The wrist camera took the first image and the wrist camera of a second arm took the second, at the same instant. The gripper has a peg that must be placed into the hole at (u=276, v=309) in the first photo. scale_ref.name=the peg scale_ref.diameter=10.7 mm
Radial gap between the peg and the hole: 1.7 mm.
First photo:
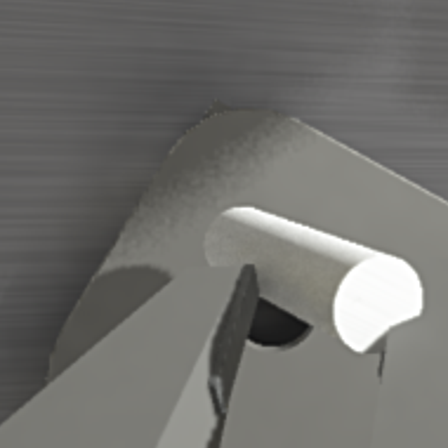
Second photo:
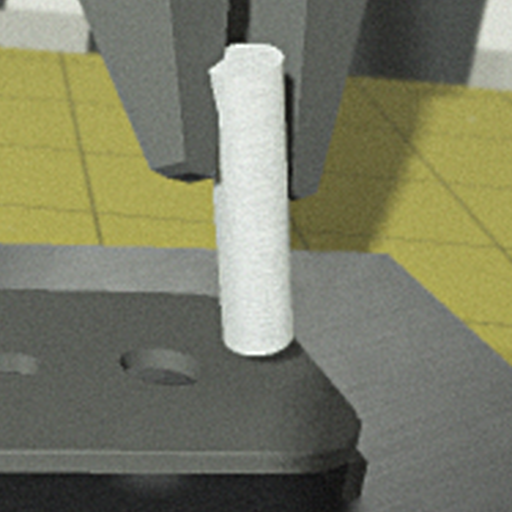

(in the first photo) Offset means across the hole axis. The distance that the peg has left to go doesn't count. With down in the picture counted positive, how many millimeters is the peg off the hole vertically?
-12.9 mm
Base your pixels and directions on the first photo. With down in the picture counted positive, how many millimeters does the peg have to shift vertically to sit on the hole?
12.9 mm
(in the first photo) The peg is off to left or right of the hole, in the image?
Left
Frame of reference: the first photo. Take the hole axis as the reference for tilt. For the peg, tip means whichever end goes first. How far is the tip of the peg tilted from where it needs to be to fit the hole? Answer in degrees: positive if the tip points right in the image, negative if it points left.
-17°
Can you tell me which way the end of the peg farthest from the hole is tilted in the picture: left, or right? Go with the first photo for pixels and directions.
Right
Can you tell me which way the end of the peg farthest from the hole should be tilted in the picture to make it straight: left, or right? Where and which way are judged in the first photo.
Left
